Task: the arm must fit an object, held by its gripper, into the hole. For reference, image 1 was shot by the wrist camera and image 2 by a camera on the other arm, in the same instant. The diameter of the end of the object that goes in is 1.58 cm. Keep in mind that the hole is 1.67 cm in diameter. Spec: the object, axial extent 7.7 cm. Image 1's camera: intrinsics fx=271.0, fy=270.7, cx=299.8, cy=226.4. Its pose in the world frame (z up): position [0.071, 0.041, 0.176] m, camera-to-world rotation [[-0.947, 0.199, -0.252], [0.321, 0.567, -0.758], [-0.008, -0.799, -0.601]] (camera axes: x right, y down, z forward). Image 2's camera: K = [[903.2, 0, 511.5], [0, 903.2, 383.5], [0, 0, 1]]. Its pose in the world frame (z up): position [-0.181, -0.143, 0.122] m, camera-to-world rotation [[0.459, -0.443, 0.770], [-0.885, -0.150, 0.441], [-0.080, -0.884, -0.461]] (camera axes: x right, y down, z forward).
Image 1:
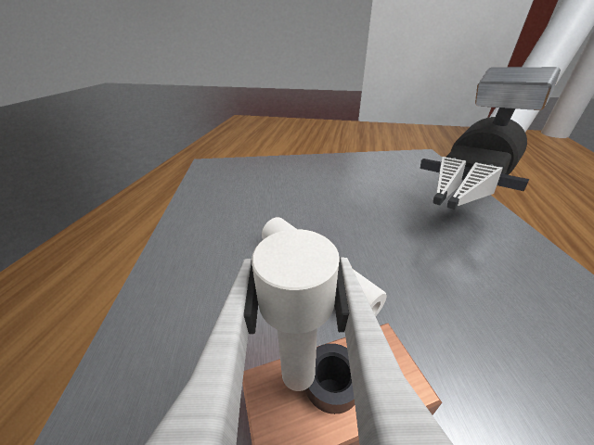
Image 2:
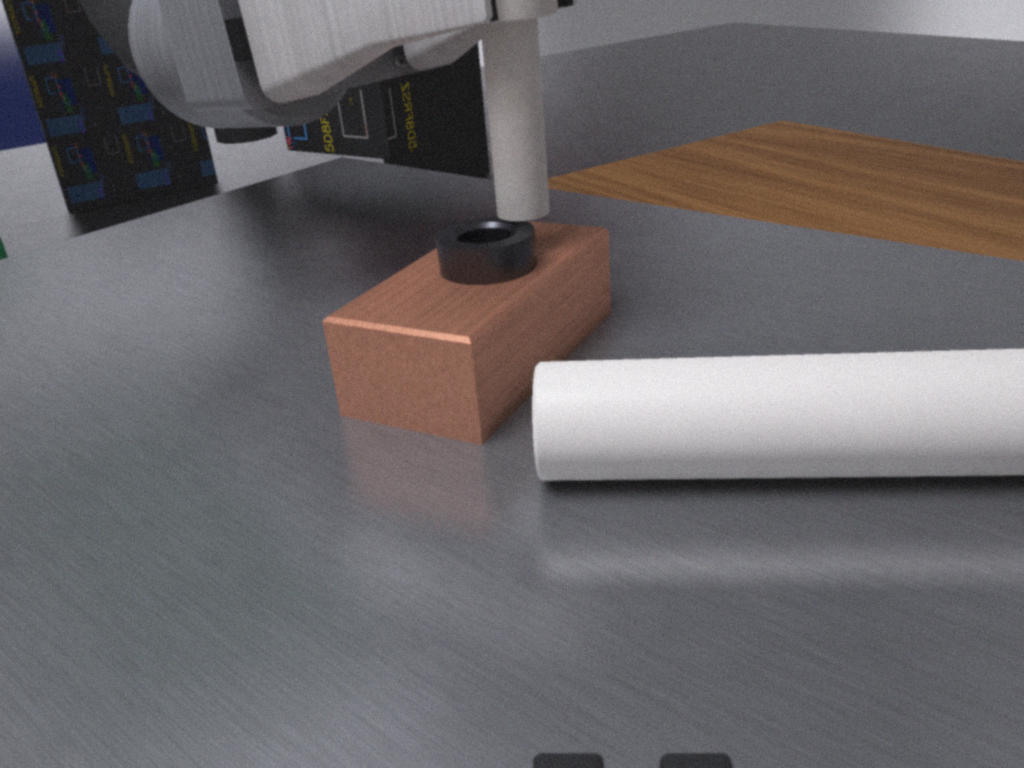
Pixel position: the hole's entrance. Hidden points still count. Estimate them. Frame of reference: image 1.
(333, 371)

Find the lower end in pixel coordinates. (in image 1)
(298, 373)

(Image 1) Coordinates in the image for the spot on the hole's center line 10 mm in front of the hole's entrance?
(335, 361)

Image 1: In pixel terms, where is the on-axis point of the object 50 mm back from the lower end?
(296, 309)

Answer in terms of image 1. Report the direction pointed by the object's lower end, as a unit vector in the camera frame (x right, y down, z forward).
[0.01, 0.80, 0.60]

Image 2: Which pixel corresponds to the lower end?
(523, 212)

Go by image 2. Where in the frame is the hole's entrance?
(484, 232)

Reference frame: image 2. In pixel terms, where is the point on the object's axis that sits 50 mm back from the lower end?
(510, 36)

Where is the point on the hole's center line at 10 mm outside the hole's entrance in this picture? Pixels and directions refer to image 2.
(481, 198)

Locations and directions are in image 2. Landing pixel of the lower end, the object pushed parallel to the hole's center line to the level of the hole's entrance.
(523, 216)

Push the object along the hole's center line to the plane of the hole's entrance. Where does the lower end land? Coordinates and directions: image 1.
(298, 374)

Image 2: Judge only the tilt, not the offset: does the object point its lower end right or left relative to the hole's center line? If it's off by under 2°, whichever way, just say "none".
none

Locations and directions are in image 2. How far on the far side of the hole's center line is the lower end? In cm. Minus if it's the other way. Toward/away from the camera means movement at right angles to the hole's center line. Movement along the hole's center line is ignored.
1.2

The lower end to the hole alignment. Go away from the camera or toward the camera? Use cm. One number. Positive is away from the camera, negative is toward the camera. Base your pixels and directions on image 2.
-1.2

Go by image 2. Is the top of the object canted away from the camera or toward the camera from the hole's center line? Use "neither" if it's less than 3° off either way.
neither

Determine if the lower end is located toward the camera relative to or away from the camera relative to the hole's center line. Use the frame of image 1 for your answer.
Toward

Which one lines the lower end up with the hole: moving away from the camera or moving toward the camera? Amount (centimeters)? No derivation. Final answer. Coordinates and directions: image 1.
Away, 0.3 cm
